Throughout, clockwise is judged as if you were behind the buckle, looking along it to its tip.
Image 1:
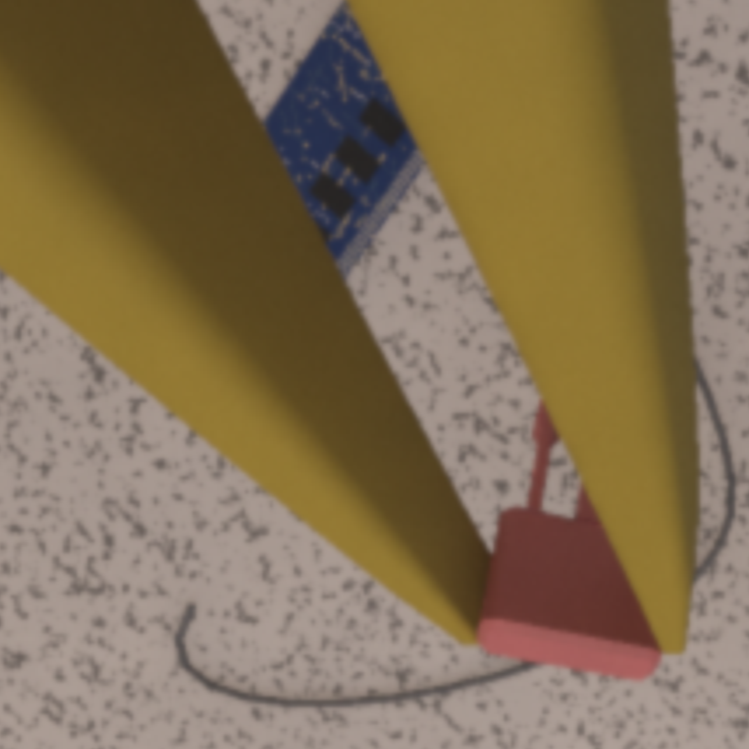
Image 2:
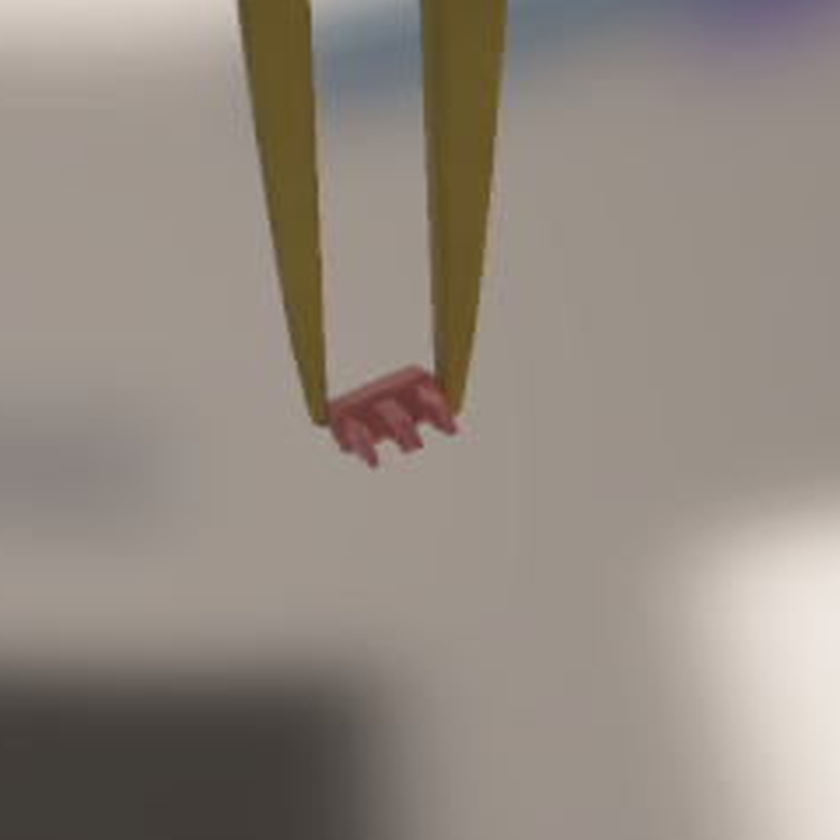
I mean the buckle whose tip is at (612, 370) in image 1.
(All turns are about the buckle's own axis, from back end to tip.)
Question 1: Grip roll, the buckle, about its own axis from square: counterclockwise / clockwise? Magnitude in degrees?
21 degrees clockwise
